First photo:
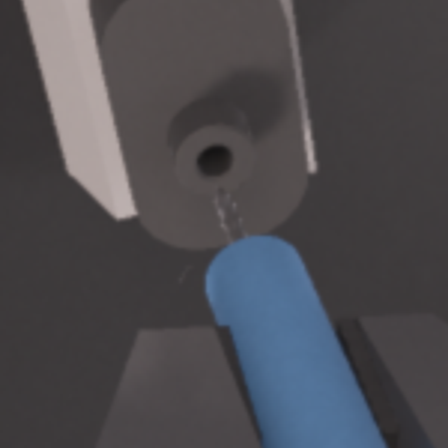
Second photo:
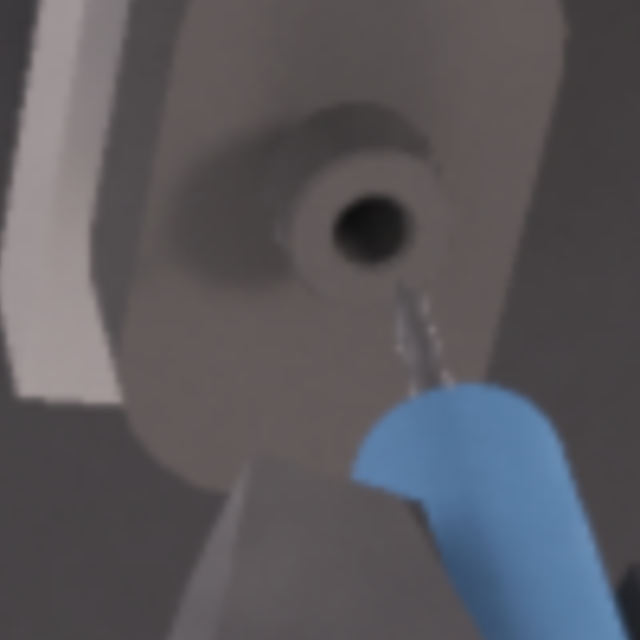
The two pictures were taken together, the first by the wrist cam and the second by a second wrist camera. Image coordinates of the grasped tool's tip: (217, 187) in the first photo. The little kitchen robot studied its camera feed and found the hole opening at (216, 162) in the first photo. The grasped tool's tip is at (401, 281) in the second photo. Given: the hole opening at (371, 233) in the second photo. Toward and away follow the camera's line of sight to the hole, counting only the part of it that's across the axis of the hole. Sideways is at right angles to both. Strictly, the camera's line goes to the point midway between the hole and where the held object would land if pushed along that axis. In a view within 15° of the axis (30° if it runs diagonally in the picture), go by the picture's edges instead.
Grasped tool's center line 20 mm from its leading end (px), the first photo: (253, 277)
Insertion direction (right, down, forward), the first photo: [-0.04, -0.64, 0.77]
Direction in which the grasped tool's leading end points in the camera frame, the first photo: [-0.07, -0.60, 0.80]
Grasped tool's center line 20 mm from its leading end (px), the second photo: (456, 473)
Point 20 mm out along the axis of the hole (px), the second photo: (443, 402)
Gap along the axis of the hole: 5.5 mm
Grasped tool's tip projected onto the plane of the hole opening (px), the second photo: (382, 237)
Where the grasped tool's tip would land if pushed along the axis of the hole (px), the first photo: (210, 162)

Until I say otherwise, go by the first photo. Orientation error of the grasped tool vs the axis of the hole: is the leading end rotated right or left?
Left

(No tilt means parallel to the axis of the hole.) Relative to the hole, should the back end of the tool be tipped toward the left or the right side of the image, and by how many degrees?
Toward the left side, 2.7 degrees

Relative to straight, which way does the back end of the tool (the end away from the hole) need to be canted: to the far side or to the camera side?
Far side
